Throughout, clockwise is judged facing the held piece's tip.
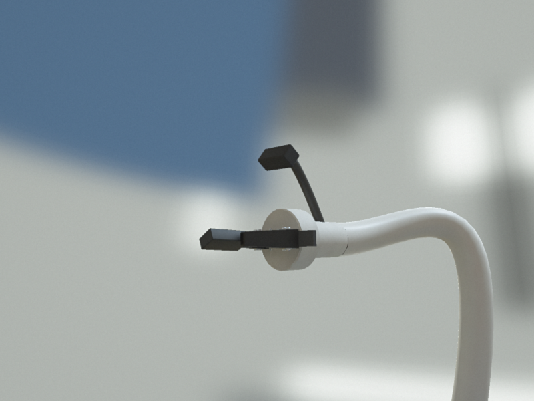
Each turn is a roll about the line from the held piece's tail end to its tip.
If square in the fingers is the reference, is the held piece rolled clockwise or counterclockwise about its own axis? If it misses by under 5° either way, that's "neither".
counterclockwise

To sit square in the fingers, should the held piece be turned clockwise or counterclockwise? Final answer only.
clockwise
